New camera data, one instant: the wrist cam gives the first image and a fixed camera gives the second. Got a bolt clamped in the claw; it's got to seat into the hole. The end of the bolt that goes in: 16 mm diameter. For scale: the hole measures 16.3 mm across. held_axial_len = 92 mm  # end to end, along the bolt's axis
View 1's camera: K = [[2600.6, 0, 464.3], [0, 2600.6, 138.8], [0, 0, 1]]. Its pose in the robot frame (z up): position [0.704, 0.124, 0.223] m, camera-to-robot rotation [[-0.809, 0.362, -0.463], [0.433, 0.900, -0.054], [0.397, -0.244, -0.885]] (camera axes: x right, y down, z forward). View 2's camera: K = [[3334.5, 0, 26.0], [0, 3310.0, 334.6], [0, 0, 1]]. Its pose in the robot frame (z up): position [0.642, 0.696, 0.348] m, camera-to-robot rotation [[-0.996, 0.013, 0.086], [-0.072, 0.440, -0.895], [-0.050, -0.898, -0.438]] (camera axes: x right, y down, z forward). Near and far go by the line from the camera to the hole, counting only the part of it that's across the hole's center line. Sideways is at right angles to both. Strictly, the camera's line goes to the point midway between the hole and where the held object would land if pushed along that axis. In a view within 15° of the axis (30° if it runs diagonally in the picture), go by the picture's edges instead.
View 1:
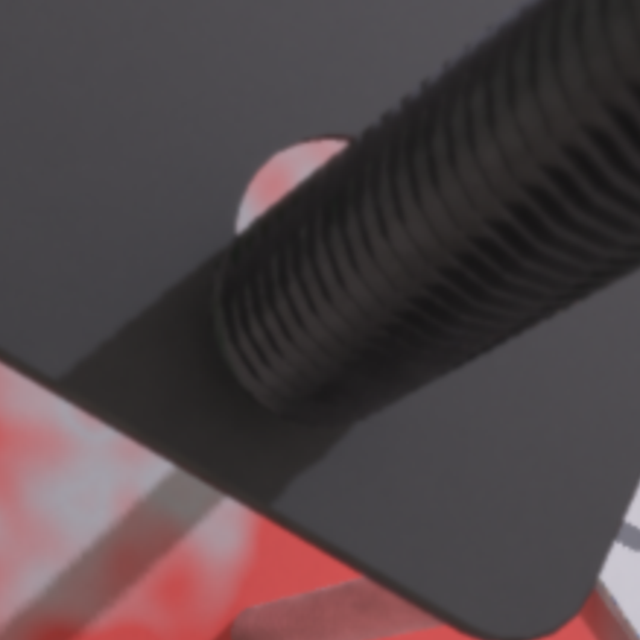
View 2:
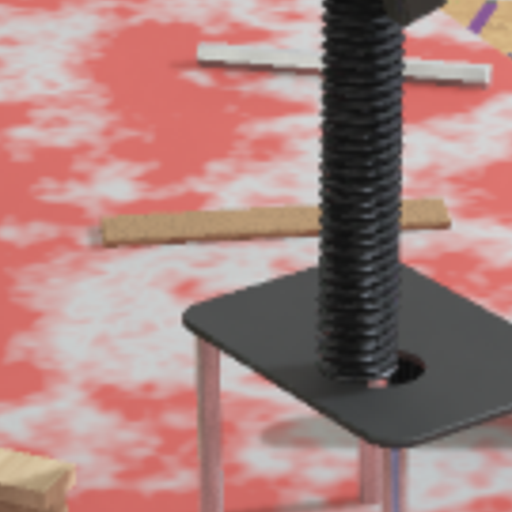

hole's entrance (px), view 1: (346, 247)
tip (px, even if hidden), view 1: (314, 316)
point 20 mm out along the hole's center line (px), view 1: (459, 181)
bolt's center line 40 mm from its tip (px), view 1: (567, 147)
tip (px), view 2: (357, 368)
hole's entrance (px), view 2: (383, 367)
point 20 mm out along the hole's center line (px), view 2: (383, 274)
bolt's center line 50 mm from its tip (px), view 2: (361, 124)
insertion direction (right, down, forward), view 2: [0.05, 0.90, 0.44]
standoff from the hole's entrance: 1.7 mm
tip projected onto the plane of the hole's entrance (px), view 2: (357, 375)
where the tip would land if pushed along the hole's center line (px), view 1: (306, 320)

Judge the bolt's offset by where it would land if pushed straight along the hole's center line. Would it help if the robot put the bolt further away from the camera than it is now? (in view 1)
Yes

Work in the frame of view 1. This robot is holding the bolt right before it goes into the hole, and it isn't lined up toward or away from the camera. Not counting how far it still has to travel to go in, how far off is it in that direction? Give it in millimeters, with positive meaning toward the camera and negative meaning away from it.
+5.4 mm

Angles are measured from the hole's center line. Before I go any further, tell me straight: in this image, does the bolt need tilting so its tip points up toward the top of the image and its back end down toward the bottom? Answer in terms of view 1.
Yes

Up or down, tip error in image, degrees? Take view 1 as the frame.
Down 2.4°

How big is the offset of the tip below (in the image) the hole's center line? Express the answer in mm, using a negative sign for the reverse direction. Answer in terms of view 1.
3.1

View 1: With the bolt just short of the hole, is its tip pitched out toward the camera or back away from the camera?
Out toward the camera

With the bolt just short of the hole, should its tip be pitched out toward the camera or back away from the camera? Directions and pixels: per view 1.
Back away from the camera

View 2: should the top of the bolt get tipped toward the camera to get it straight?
yes
